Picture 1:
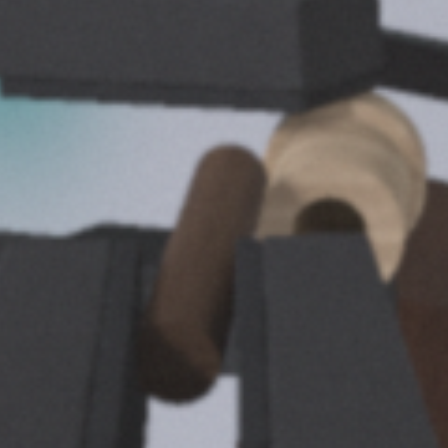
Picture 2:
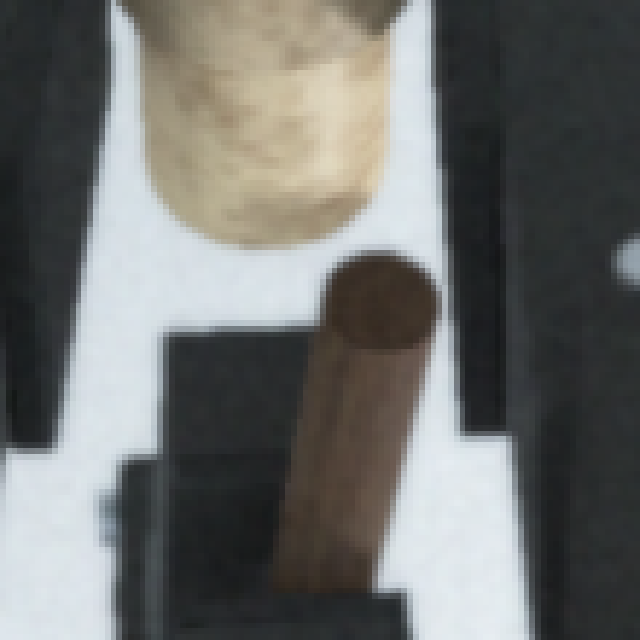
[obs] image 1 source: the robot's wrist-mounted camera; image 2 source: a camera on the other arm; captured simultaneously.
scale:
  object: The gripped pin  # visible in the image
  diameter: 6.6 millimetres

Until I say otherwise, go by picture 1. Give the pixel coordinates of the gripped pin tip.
(231, 179)
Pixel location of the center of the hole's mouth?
(330, 234)
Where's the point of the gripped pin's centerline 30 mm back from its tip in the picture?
(189, 317)
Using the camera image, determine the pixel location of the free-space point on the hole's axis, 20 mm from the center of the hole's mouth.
(313, 304)
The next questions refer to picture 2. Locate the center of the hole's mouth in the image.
(266, 149)
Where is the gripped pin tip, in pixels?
(381, 300)
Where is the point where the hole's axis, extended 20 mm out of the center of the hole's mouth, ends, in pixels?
(268, 346)
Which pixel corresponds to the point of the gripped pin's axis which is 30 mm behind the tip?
(326, 567)
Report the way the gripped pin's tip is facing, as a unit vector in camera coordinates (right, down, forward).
[0.13, -0.56, -0.82]
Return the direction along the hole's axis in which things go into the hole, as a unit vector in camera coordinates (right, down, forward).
[0.04, -0.56, -0.83]
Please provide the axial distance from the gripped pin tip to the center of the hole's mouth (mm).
2.6 mm
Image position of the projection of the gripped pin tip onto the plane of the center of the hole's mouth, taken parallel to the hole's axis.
(383, 273)
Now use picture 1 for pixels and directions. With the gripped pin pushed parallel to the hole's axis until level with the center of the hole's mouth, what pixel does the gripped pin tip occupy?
(234, 172)
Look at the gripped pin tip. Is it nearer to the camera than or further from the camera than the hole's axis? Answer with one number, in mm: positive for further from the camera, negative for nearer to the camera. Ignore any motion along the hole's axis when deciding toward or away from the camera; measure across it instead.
-2.6
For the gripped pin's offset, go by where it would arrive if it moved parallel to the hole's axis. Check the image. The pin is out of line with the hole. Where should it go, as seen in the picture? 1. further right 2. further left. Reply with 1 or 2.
1
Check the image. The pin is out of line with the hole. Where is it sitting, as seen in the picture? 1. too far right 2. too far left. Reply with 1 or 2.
2
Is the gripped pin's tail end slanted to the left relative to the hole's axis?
No
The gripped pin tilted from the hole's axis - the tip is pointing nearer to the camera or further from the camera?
Nearer
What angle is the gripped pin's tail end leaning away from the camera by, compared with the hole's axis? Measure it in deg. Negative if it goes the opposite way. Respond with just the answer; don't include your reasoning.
5
